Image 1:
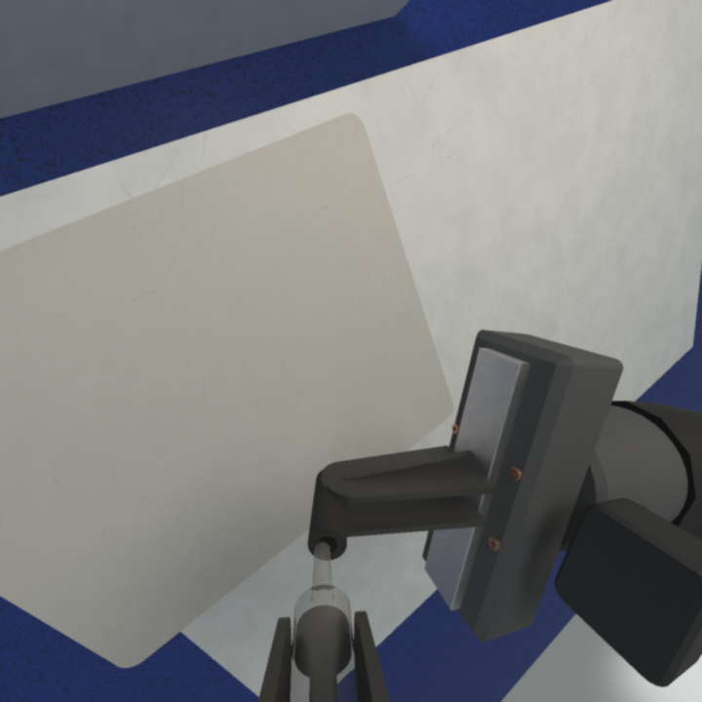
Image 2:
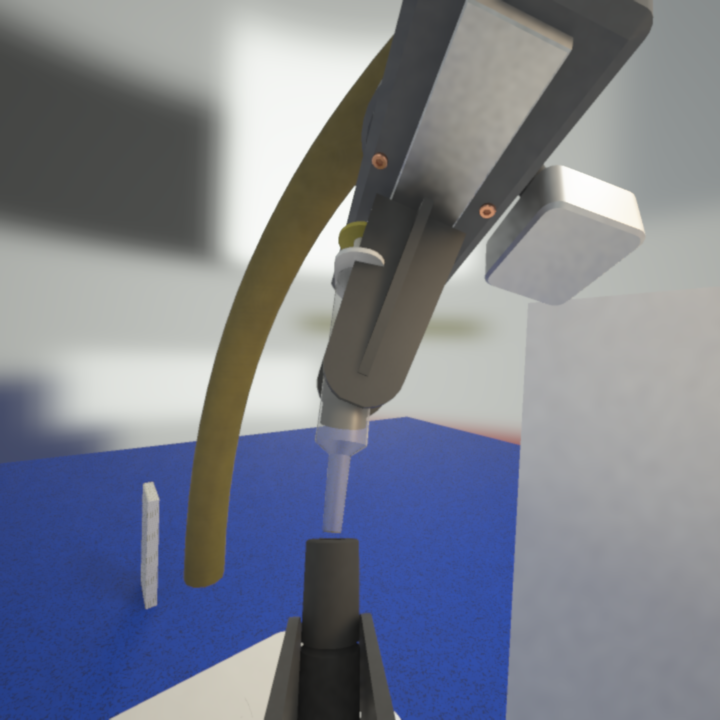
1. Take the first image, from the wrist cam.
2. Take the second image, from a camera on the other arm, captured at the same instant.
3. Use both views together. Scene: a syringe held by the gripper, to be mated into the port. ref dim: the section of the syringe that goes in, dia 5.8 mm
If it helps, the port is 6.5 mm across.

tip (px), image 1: [322, 548]
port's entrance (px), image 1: [327, 544]
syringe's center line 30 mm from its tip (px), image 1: [323, 644]
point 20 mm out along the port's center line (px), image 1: [323, 604]
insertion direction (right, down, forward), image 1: [-0.02, -0.22, 0.97]
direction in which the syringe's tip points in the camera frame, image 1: [-0.09, -0.14, 0.99]
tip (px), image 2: [331, 531]
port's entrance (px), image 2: [332, 539]
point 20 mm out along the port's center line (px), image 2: [334, 453]
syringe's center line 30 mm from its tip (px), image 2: [344, 412]
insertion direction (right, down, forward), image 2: [0.01, 0.91, -0.41]
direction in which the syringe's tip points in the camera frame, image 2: [-0.09, 0.93, -0.37]
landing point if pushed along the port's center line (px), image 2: [331, 538]
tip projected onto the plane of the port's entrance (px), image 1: [322, 545]
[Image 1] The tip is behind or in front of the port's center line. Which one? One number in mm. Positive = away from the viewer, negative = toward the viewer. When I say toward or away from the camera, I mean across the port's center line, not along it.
0.2
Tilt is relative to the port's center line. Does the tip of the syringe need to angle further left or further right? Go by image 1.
Further right
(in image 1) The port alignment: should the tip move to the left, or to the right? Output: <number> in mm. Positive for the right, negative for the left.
1.6
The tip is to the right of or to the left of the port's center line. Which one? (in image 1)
left
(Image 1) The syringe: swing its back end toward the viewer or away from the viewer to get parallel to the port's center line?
away
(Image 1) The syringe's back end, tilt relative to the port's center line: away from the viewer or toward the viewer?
toward
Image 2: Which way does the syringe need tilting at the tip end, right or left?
Right
